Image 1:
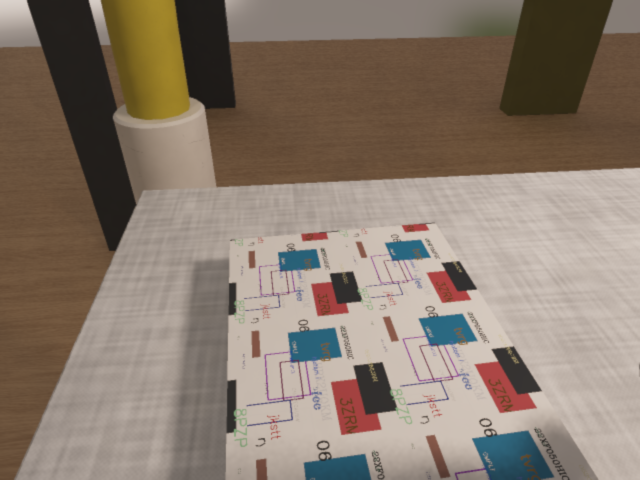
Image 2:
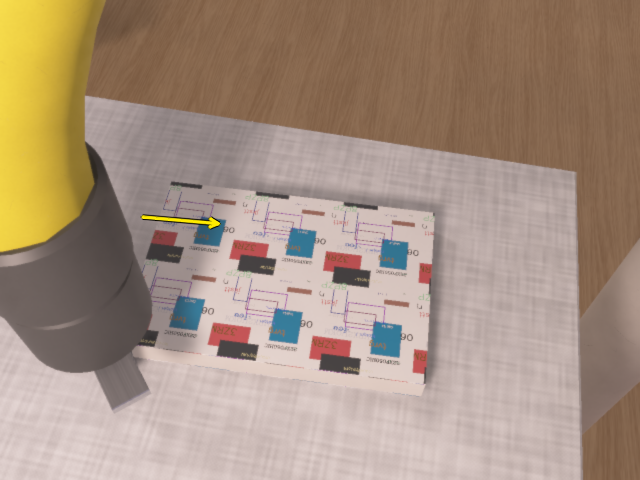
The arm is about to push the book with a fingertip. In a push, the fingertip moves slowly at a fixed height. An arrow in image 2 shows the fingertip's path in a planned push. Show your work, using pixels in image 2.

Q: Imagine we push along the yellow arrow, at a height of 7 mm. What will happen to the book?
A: Center of mass: (286, 281)
Path: (143, 217) to (218, 223)
Looking along the push, its line passes 45 mm left of the center of mass.
Pushing on the left turns it clockwise.
Answer: It slides, and turns clockwise by about 10° (seen from above).
